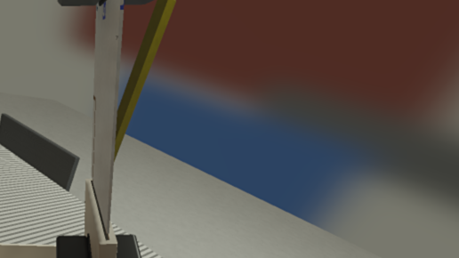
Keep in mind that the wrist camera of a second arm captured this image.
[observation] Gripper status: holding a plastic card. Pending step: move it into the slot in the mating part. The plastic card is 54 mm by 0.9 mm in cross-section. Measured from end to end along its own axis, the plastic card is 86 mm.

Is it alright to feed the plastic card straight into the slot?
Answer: Yes. It's lined up and straight, so guide it straight in.
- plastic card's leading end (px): (98, 199)
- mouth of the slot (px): (98, 204)
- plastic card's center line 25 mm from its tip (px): (101, 138)
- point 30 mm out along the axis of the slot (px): (101, 131)
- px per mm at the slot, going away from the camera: 1.1
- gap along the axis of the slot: 2.3 mm
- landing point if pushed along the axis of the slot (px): (98, 204)
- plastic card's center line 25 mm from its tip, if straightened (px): (101, 138)
